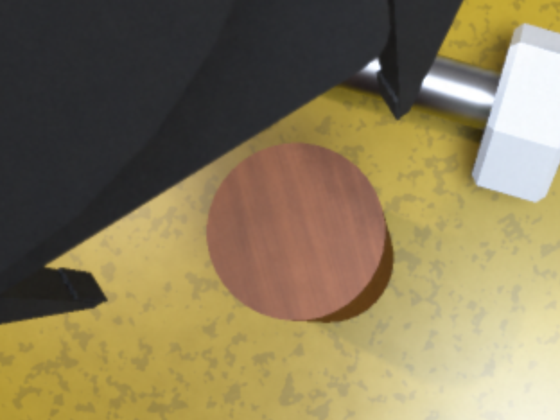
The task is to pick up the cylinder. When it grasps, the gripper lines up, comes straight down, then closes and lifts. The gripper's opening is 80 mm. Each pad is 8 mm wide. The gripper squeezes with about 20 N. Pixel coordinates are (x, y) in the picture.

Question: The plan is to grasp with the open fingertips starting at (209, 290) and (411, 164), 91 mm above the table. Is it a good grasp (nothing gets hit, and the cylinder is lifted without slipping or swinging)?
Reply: Yes.
